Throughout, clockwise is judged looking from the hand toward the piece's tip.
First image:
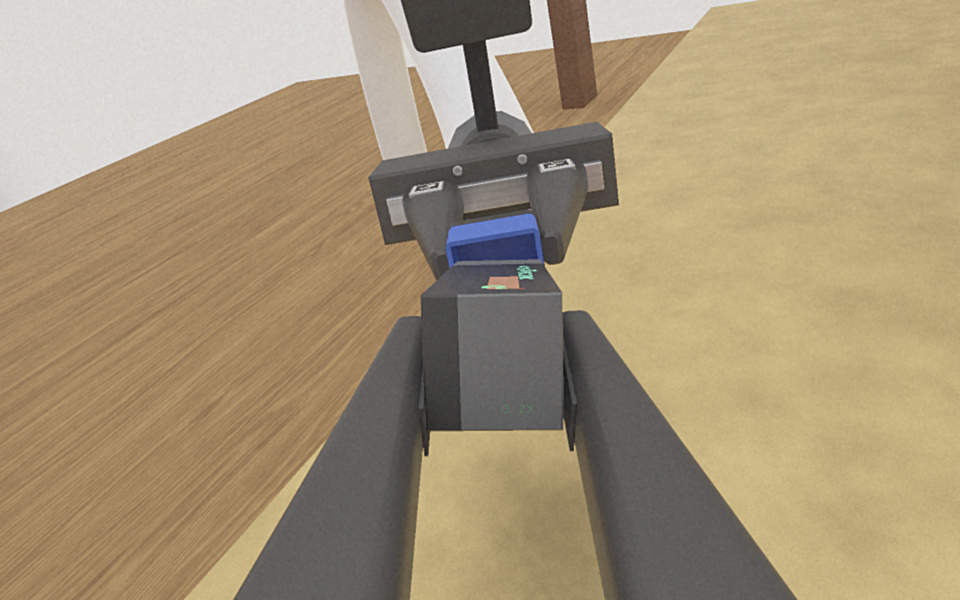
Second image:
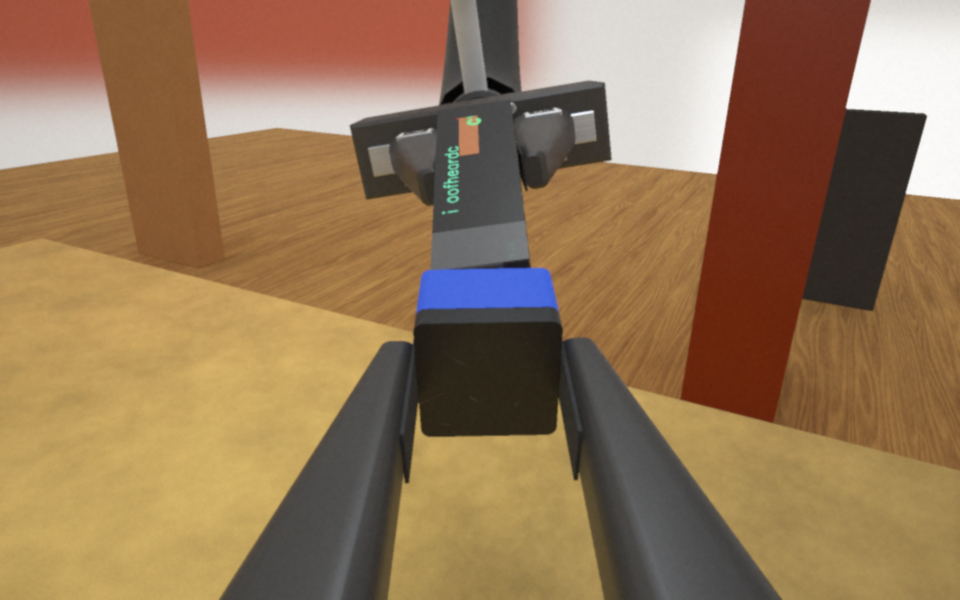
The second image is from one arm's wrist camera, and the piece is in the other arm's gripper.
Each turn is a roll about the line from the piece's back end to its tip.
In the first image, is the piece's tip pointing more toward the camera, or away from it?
Away

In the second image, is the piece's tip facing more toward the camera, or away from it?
Toward

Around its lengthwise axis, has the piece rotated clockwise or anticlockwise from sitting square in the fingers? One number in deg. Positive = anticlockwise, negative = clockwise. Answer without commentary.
-1
